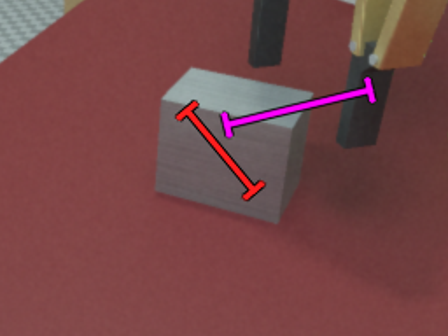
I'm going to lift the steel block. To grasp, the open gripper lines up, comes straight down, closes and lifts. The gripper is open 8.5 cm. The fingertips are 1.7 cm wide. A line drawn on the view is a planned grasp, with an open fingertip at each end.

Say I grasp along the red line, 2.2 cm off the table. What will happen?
It swings in the fingers, since they grip too far from its center of mass.
